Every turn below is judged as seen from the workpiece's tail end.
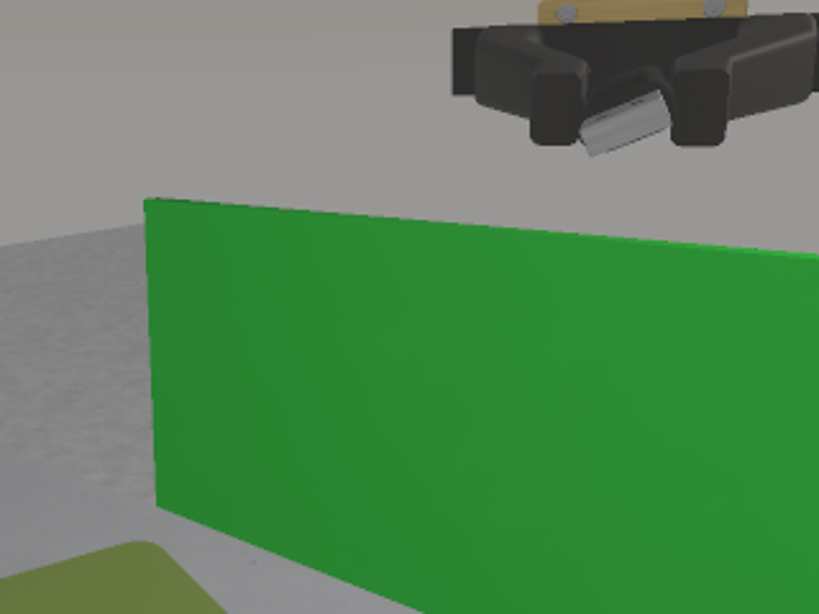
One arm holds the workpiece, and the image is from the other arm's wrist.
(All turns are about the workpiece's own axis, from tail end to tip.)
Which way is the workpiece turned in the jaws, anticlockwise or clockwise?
clockwise

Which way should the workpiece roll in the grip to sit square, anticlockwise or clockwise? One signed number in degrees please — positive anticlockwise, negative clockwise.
+23.6
